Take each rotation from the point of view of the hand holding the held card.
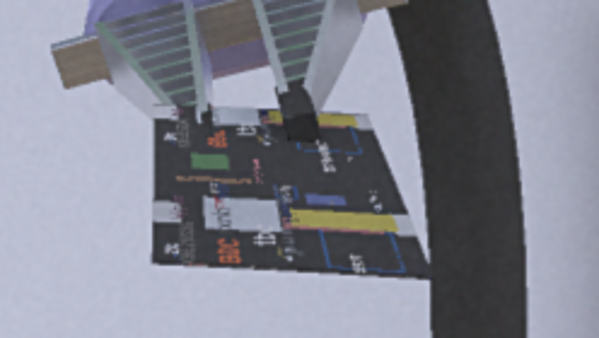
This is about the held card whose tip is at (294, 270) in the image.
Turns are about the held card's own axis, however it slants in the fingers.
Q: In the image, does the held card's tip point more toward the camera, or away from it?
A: Toward
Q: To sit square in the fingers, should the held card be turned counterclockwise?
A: No
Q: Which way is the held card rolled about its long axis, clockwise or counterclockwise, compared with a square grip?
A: Counterclockwise
